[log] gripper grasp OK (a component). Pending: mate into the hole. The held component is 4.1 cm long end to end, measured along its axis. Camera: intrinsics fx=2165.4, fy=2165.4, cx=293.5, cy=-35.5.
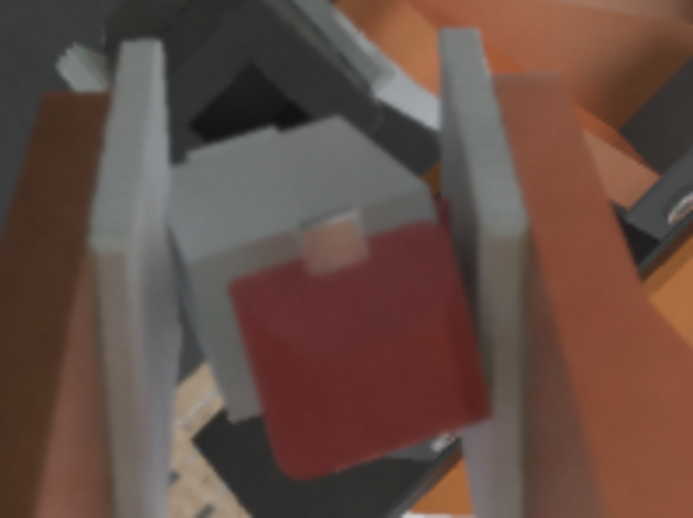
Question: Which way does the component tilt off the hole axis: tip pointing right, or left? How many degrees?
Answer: 6 degrees left

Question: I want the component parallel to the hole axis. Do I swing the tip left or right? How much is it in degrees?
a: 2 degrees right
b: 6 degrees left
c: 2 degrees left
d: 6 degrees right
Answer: d

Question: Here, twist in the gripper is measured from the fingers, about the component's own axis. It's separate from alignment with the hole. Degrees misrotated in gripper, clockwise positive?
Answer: -13°

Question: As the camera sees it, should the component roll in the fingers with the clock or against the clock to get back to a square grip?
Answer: with the clock

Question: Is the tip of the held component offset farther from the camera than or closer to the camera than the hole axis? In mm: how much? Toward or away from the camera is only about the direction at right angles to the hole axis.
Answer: 1 mm farther

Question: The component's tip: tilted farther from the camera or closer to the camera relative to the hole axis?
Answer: farther

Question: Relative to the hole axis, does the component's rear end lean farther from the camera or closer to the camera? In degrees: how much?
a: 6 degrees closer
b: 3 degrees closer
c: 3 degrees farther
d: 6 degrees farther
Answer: a

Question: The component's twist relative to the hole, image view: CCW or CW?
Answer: CW

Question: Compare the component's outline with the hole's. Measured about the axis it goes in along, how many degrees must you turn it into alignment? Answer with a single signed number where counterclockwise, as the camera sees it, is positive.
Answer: +31 degrees

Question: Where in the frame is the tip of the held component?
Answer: (240, 181)

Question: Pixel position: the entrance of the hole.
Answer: (251, 124)

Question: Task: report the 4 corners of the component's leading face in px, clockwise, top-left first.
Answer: (185, 152), (272, 125), (295, 210), (209, 237)

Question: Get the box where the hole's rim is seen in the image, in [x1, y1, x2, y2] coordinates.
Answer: [186, 62, 315, 185]

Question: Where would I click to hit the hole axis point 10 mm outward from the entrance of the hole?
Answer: (268, 177)

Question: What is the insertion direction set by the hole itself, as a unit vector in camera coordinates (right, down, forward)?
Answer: [-0.12, -0.25, 0.96]

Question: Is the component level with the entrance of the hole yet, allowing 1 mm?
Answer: no

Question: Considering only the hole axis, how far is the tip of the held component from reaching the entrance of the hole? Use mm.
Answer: 7 mm

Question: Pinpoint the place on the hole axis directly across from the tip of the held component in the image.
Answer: (263, 163)

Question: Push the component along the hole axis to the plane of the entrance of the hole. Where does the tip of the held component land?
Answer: (229, 141)
